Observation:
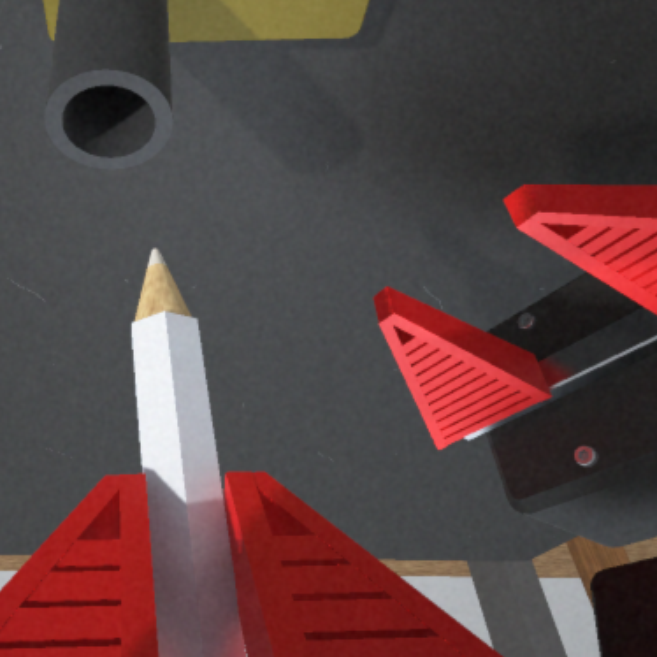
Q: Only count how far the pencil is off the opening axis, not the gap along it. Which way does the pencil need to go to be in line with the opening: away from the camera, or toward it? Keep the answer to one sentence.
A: It needs to go away from the camera.
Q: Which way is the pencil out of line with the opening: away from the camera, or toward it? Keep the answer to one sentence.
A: It is out of line toward the camera.
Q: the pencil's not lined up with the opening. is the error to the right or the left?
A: to the right
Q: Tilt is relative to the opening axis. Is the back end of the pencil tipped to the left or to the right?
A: right
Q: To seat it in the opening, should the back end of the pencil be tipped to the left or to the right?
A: left
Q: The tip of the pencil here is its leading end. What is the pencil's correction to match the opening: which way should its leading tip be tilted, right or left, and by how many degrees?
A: Right, 4 degrees
